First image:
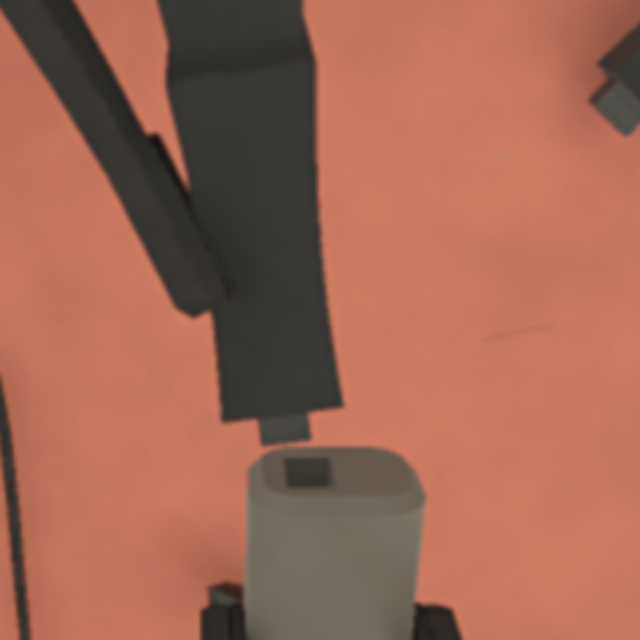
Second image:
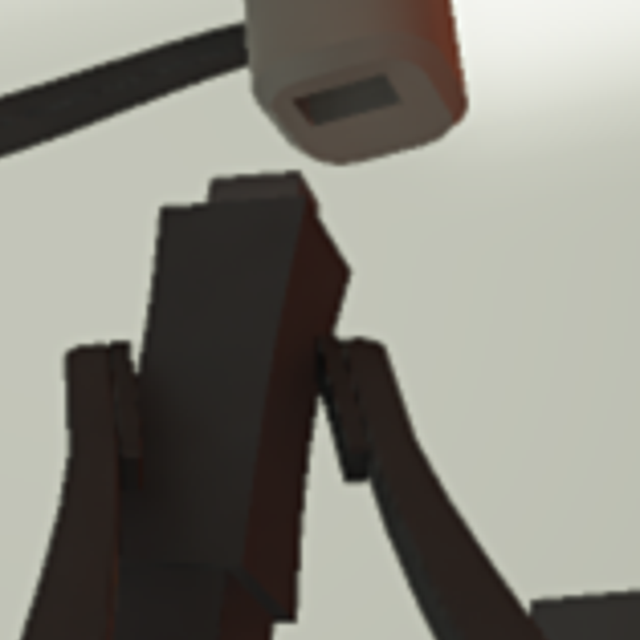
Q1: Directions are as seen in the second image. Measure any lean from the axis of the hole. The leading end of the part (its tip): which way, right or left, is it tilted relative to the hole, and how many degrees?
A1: Right, 13°

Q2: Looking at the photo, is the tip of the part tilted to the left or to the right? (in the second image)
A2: To the right.

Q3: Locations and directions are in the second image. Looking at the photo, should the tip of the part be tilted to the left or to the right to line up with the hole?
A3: To the left.

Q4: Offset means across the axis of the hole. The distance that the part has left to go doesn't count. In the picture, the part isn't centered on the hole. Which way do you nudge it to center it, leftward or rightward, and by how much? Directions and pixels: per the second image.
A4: Rightward, 10.2 mm

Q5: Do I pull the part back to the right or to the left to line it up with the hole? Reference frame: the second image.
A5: right

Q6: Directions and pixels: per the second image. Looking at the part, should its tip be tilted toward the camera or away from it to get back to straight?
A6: toward

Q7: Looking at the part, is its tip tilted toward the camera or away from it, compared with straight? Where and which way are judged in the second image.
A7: away

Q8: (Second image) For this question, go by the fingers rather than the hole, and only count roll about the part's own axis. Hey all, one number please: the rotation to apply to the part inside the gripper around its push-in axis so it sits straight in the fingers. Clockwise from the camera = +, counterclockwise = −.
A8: 27°

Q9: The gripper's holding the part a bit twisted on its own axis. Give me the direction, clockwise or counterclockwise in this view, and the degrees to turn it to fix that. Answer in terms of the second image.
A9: Clockwise, 27°
